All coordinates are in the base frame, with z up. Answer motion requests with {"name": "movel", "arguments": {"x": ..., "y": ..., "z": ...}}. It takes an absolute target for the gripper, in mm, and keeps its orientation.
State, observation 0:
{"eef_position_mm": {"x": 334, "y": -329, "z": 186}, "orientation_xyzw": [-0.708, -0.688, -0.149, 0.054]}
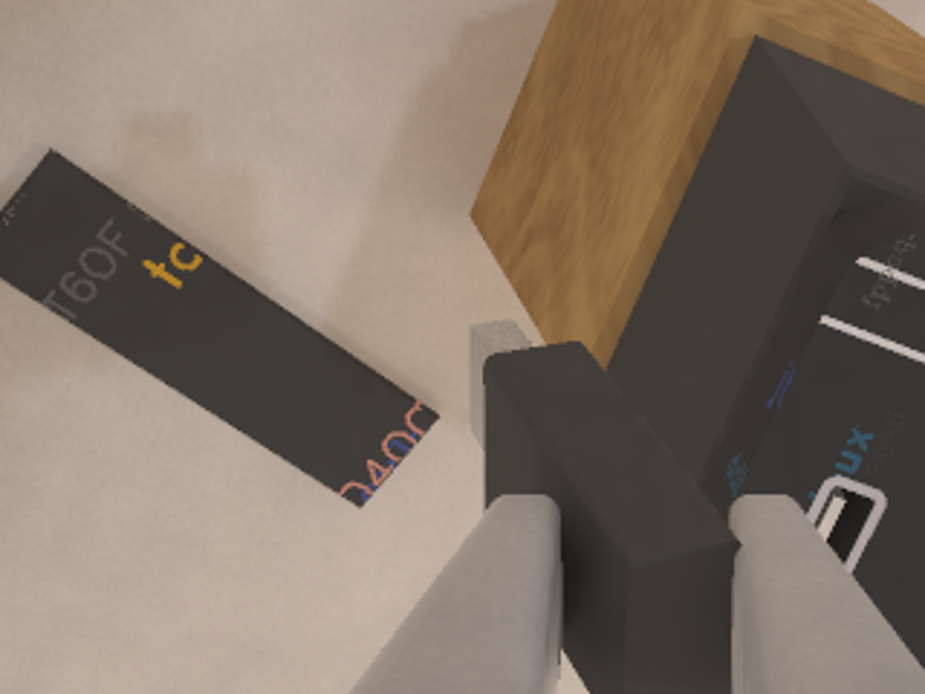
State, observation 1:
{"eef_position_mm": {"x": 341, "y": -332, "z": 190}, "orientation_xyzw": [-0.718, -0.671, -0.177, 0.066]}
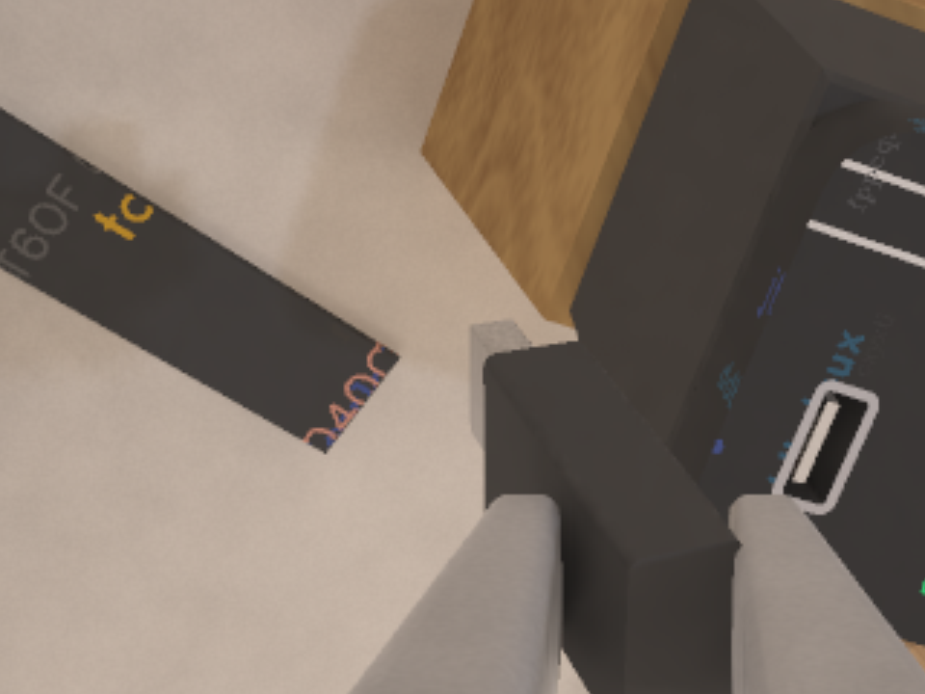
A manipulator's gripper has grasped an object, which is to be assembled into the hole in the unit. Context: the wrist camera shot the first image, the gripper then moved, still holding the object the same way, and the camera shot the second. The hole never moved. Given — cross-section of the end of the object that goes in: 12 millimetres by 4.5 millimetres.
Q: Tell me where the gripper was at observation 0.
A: {"x": 334, "y": -329, "z": 186}

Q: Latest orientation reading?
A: [-0.718, -0.671, -0.177, 0.066]

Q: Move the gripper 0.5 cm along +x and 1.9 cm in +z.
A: {"name": "movel", "arguments": {"x": 346, "y": -332, "z": 209}}
